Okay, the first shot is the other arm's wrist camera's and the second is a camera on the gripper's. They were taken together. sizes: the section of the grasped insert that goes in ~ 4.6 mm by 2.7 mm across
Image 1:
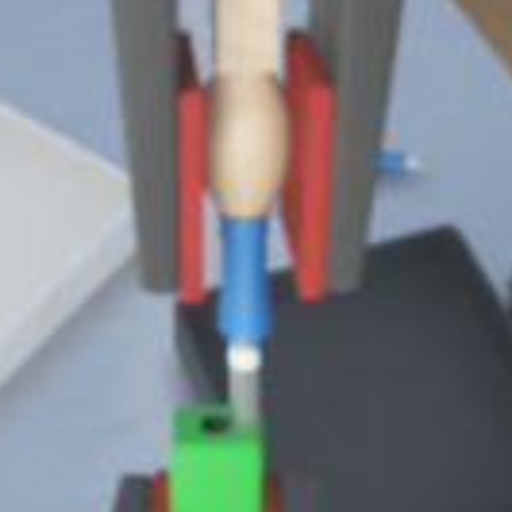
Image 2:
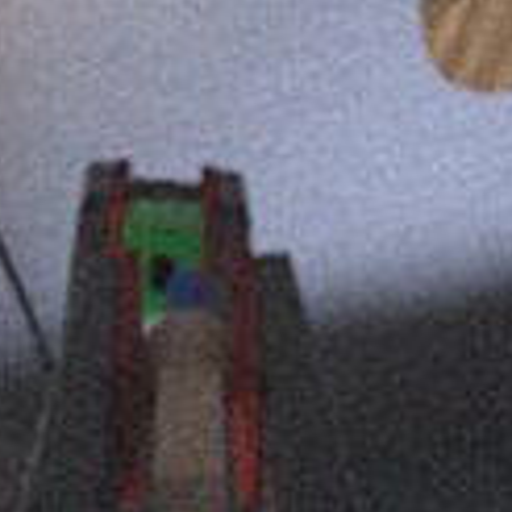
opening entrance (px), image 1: (215, 424)
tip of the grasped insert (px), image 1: (244, 423)
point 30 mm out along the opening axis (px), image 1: (215, 146)
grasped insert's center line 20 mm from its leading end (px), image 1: (244, 242)
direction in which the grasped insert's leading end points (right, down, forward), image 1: [0.01, 0.93, 0.37]
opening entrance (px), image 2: (161, 273)
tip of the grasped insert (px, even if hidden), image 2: (187, 275)
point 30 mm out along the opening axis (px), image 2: (161, 365)
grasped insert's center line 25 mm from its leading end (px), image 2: (188, 352)
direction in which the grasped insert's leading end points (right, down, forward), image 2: [-0.01, -0.22, 0.98]
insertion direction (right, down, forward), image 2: [-0.02, -0.21, 0.98]
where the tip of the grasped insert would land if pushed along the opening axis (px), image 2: (187, 275)
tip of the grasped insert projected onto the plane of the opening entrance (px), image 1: (244, 424)

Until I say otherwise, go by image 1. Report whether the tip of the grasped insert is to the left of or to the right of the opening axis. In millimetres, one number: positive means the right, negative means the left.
3.1

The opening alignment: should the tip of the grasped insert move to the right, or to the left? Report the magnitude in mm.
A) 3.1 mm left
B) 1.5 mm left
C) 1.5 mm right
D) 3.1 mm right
A

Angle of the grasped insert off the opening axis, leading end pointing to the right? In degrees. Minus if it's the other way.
1

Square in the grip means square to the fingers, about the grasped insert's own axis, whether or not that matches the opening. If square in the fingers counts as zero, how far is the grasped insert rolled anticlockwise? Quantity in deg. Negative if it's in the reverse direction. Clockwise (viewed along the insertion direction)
0

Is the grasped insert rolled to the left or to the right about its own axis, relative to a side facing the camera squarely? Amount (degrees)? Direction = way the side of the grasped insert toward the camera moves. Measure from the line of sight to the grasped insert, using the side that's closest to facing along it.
Can't tell exactly from this view: probably between 24° left and 19° right. I'd look again from closer, or from another side.
